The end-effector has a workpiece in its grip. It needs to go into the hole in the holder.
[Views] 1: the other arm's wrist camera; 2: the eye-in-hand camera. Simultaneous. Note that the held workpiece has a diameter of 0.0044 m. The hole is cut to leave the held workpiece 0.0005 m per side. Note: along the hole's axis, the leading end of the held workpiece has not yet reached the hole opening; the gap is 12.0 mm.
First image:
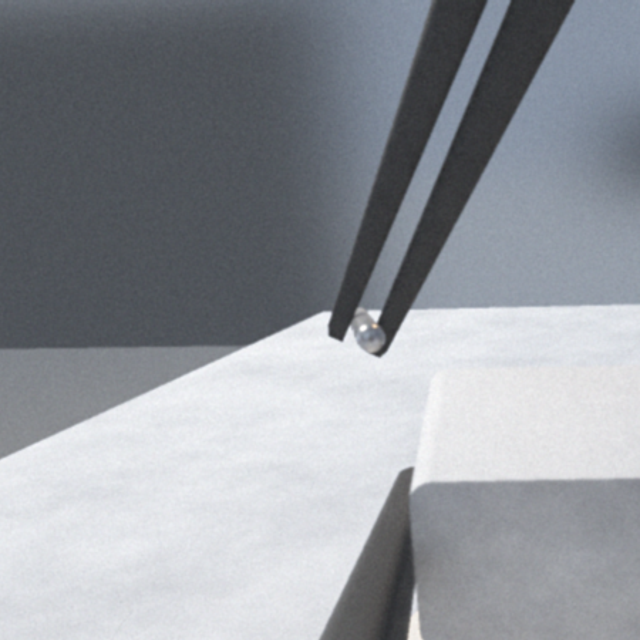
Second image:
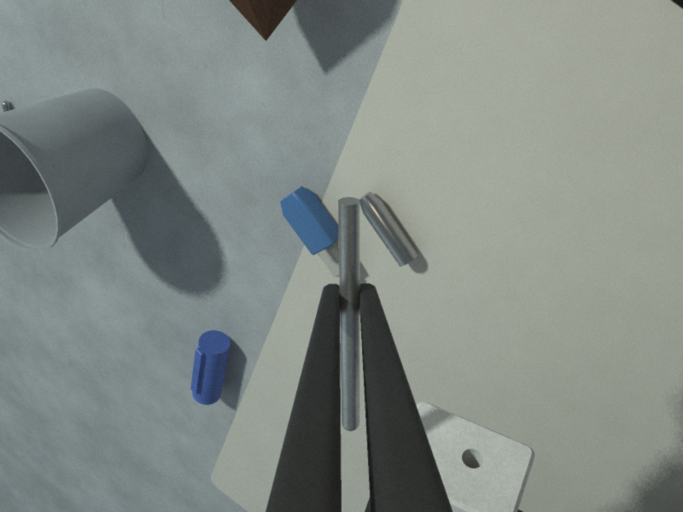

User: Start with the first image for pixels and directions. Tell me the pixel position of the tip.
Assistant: (371, 339)

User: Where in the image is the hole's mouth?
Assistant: (562, 446)

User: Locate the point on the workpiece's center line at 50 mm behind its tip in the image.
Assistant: (360, 320)

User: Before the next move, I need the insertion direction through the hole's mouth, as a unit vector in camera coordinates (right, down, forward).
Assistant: [-0.01, 0.44, -0.90]

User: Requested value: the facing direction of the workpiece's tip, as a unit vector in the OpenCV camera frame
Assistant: [0.17, 0.15, -0.97]

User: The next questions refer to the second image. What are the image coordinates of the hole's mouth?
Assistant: (472, 458)

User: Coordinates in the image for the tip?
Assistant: (350, 428)

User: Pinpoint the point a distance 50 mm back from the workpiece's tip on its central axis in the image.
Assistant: (349, 240)

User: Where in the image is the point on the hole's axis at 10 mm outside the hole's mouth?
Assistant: (479, 439)

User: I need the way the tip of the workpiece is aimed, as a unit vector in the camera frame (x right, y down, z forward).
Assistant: [0.01, 0.90, 0.44]

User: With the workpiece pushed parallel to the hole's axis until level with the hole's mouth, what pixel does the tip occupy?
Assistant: (349, 452)

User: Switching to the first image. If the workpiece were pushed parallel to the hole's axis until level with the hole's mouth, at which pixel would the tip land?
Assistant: (360, 370)

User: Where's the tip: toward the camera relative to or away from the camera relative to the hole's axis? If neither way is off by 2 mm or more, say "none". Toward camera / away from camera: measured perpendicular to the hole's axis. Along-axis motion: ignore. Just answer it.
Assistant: toward

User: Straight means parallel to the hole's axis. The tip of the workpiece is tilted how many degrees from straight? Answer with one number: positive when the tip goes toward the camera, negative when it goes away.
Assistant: +18.8°

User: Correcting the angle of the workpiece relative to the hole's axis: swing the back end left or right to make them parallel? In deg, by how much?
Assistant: right, 7.9°

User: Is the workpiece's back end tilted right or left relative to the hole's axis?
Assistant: left
